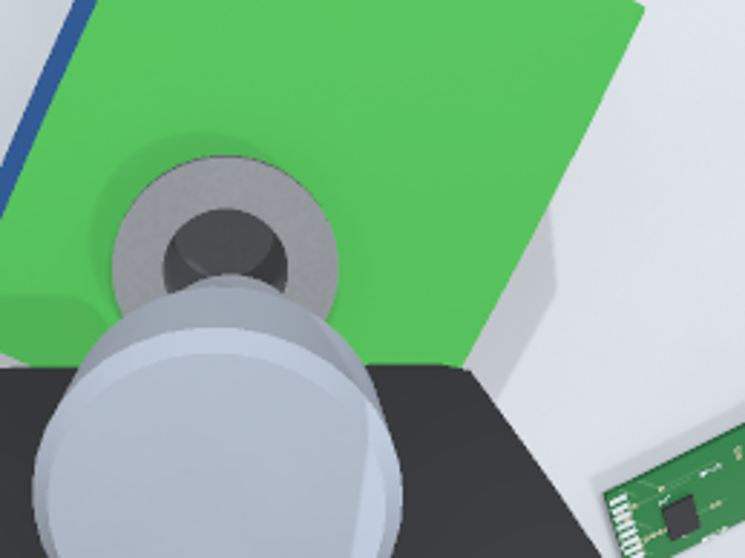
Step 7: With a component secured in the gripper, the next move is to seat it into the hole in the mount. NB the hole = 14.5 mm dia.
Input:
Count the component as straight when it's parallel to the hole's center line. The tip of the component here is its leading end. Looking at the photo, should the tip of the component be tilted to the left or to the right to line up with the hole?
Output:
To the left.
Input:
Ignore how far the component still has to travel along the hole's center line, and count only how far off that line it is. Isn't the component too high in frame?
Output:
Yes
